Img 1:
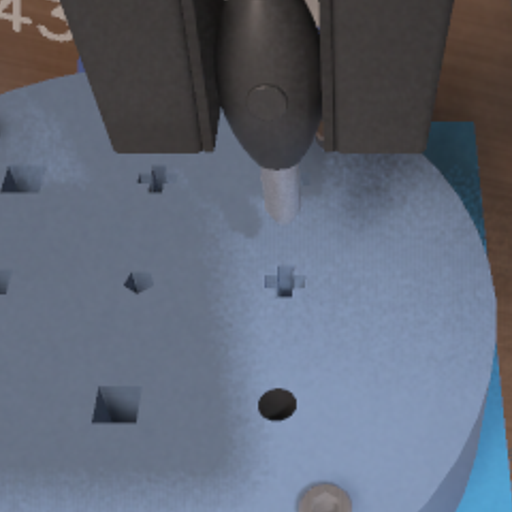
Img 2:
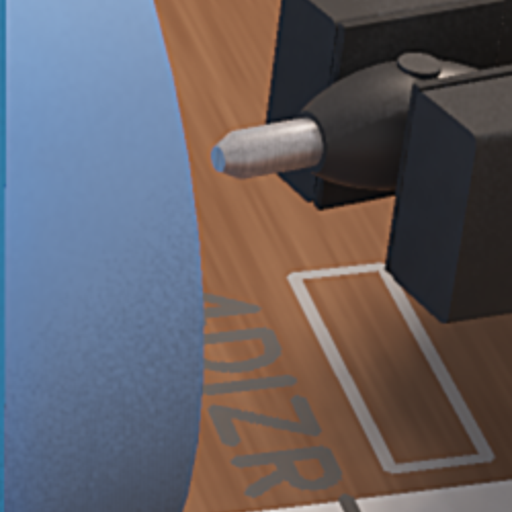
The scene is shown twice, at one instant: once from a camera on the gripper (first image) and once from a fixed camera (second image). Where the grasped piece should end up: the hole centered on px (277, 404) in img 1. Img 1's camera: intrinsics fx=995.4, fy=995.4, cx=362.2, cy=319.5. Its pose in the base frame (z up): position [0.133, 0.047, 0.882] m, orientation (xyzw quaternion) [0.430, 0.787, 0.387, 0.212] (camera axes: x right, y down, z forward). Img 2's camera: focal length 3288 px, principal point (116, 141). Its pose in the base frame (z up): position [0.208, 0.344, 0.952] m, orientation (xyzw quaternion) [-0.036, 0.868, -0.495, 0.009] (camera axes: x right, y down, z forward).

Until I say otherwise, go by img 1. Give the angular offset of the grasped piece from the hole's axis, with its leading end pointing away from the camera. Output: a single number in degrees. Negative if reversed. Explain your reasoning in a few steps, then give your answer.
Leading end at (284, 218)
20 mm back along its center line: (271, 79)
If it were straight, that would be at (273, 89)
The difference has a component of 10.9 px away from the camera
At about 6.01 px/mm, that's 10.9 / 6.01 = 1.8 mm
Its back end leans asin(1.8 / 20) = 5° that way, so its leading end points toward the camera
Answer: -5
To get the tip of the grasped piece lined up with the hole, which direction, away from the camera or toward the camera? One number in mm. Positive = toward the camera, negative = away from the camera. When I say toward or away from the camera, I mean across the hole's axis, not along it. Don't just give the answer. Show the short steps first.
Img 1: leading end at (284, 218), hole at (277, 404)
Img 2: leading end at (218, 159), hole at (43, 42)
Let g be the gap along the axis, d the offset away from img 1's camera, and s the offset to the right in img 1
s ≈ 3.3 mm
In img 1 it looks 22.5 mm out along the axis: 0.55 g + 0.84 d - 0.02 s = 22.5
In img 2 it looks 13.0 mm out along the axis: 0.91 g - 0.26 d + 0.31 s = 13.0
Solving: g = 17.6 mm, d = 15.4 mm
Answer: 15.4
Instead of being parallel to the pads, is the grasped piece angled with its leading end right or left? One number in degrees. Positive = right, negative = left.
1
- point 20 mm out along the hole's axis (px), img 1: (265, 307)
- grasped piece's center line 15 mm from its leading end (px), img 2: (354, 133)
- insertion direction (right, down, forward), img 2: [-0.88, 0.23, -0.42]
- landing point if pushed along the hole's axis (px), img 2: (47, 204)
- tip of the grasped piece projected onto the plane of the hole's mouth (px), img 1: (292, 306)
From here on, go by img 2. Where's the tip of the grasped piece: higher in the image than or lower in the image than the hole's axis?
lower
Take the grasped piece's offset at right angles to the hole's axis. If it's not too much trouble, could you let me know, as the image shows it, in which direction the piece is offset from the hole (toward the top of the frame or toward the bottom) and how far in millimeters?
Toward the bottom of the frame, 13.9 mm
